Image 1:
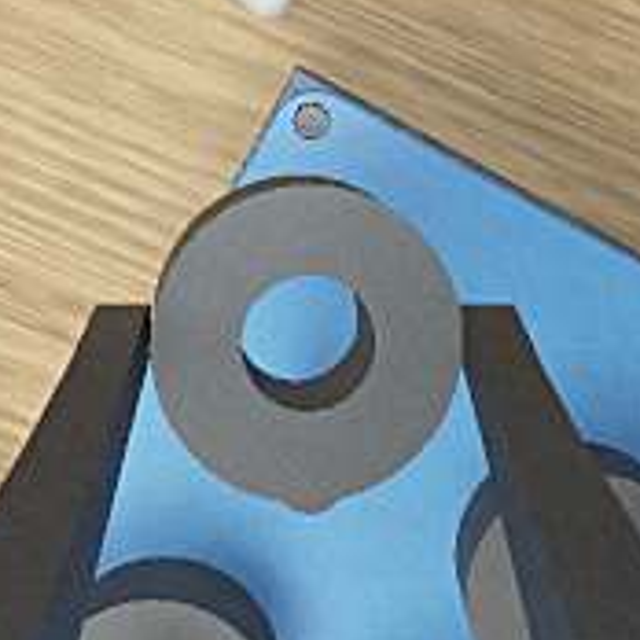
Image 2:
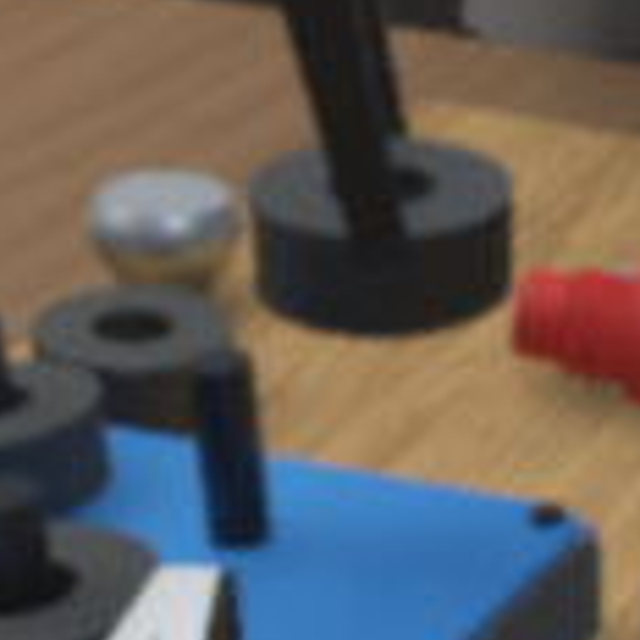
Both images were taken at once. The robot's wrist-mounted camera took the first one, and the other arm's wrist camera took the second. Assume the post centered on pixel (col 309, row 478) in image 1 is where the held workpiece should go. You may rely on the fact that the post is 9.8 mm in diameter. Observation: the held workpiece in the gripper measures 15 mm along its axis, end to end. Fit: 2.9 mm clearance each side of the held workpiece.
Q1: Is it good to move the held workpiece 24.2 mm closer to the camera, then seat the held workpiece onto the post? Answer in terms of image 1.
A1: No. That move goes the wrong way. Swing the held workpiece's tail end 6 degrees left and 3 degrees farther from the camera, pivoting on its leading end. Move the held workpiece 24.2 mm farther from the camera. Then guide it straight on.
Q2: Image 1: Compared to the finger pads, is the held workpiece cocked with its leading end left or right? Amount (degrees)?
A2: Left, 6 degrees
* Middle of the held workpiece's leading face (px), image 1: (296,318)
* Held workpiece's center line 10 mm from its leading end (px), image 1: (304,334)
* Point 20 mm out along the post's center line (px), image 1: (310,542)
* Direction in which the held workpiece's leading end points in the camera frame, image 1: [-0.10, 0.04, 0.99]
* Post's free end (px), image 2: (219,360)
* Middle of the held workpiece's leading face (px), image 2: (383,283)
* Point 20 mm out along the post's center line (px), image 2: (203,225)
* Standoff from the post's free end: 9.5 mm
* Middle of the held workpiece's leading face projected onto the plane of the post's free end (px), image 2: (388,346)
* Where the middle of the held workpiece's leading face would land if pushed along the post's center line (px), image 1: (297,300)
